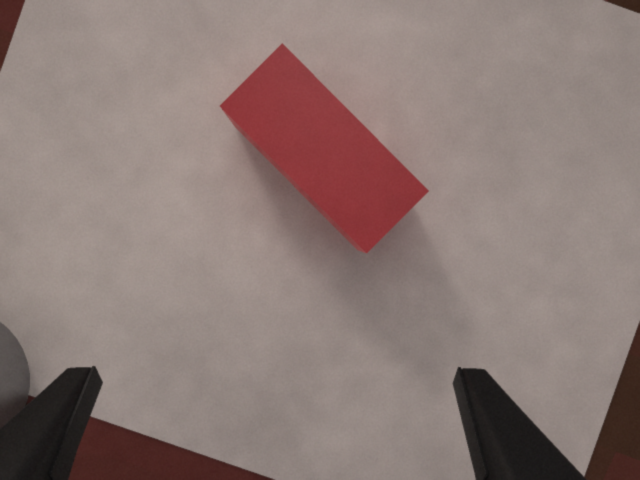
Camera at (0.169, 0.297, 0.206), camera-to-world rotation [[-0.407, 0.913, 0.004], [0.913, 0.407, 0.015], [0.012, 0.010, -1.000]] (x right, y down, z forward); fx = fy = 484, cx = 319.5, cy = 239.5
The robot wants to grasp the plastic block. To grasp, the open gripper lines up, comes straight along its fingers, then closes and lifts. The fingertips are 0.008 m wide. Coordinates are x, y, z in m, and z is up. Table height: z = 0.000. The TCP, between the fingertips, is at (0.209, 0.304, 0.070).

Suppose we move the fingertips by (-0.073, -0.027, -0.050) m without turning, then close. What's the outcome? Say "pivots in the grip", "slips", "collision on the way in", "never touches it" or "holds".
holds

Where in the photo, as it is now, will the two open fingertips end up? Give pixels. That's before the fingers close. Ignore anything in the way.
(168, 133) and (429, 135)

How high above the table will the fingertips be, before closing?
0.020 m
